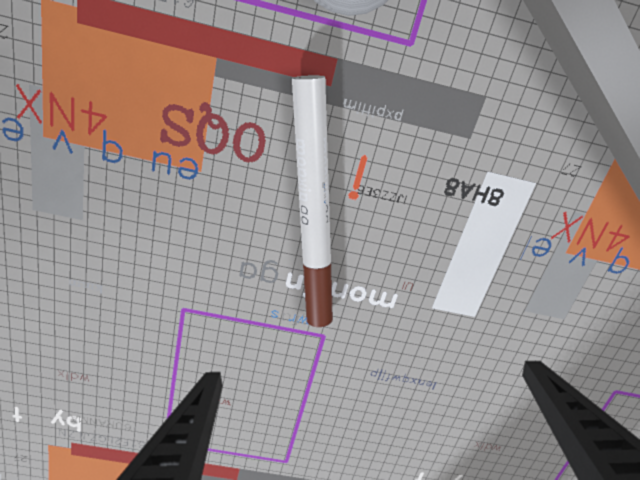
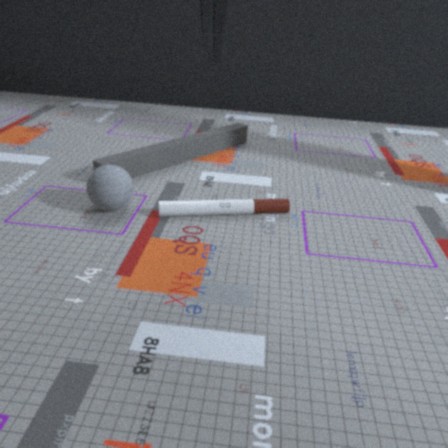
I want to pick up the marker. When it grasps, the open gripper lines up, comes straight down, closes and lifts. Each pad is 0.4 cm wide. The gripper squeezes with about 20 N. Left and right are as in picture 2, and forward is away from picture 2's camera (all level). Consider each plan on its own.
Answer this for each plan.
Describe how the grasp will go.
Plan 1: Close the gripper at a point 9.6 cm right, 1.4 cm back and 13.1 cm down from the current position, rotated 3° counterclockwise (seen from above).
The fingers miss it, and close on air.
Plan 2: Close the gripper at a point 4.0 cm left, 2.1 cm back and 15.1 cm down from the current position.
It's held firmly, and lifts cleanly.
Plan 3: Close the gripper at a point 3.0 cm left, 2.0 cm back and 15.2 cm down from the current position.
It's held firmly, and lifts cleanly.
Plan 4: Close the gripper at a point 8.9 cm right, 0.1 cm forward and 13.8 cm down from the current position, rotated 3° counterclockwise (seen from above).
The fingers miss it, and close on air.
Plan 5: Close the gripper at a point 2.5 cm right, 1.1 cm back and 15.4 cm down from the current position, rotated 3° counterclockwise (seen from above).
It's held firmly, and lifts cleanly.
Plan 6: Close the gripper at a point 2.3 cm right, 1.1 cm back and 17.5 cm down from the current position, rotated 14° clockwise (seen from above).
A finger hits the table on the way in.
